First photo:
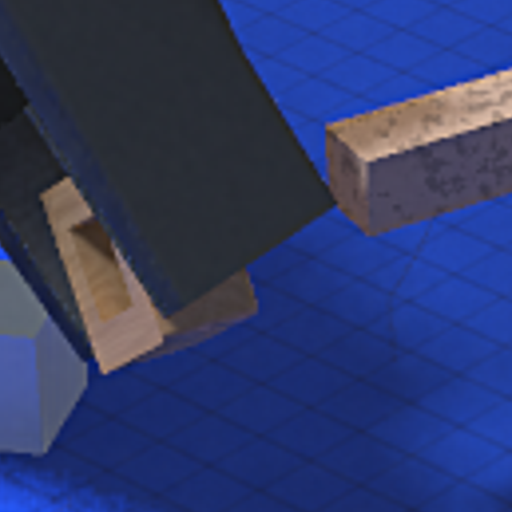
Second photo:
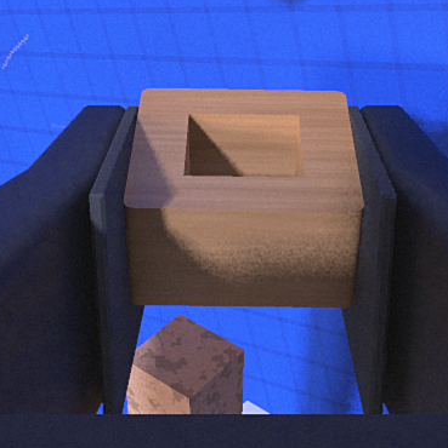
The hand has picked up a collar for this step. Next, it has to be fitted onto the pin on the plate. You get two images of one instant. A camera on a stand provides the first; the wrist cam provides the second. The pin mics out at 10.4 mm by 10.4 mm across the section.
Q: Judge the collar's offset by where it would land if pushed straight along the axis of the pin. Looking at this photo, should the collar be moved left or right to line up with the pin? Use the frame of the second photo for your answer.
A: It should be moved left.
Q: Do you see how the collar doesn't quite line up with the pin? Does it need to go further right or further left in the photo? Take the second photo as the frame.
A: It needs to go further left.
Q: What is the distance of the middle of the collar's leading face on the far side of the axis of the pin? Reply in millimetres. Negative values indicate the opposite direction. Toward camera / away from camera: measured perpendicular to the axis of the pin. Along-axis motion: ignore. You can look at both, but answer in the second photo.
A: 0.4
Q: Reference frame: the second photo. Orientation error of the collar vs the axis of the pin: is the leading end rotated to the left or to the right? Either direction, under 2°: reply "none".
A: none
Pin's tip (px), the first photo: [347, 181]
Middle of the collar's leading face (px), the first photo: [198, 237]
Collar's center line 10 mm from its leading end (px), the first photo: [121, 261]
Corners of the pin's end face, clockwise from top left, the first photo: [324, 125], [366, 161], [370, 237], [328, 200]
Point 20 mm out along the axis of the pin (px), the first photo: [195, 227]
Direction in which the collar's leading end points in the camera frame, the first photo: [0.83, -0.25, 0.50]
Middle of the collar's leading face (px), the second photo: [241, 239]
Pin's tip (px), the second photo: [184, 354]
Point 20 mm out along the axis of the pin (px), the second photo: [181, 224]
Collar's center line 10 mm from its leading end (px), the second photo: [243, 165]
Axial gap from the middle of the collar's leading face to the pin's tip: 17.5 mm
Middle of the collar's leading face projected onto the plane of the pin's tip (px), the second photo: [239, 351]
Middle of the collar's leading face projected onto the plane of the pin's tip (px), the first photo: [329, 196]
